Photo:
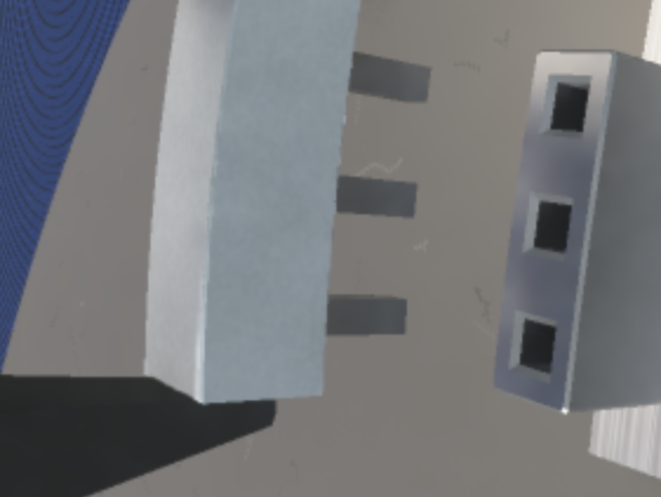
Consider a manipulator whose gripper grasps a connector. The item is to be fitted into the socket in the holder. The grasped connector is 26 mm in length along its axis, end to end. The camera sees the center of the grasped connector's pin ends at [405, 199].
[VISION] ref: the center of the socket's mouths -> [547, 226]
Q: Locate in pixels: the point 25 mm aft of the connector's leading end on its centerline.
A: [193, 180]
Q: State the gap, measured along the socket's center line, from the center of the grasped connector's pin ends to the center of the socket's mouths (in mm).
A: 6.8 mm
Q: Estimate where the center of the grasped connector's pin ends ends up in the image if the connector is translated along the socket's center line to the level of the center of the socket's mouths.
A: [455, 205]
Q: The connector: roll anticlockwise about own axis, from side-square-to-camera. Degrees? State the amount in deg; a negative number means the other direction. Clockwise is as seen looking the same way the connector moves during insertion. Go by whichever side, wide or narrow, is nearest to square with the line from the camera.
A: 0
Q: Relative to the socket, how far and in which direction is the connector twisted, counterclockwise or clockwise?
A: It's twisted 2° counterclockwise.
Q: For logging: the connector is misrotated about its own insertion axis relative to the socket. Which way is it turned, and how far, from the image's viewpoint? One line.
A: counterclockwise 2 degrees
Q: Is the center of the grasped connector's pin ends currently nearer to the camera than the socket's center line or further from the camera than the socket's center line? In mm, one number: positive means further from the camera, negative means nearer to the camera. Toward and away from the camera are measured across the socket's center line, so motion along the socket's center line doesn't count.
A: 15.0
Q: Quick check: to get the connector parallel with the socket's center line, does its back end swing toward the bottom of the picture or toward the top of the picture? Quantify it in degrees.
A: Up, 1°
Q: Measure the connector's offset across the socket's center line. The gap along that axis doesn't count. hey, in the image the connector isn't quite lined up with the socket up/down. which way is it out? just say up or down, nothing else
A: up
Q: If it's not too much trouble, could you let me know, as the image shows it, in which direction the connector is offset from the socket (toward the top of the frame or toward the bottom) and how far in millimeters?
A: Toward the top of the frame, 1.2 mm
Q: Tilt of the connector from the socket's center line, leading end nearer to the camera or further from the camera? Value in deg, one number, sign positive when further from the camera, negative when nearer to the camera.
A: 2
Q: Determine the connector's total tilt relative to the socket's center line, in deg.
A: 2°
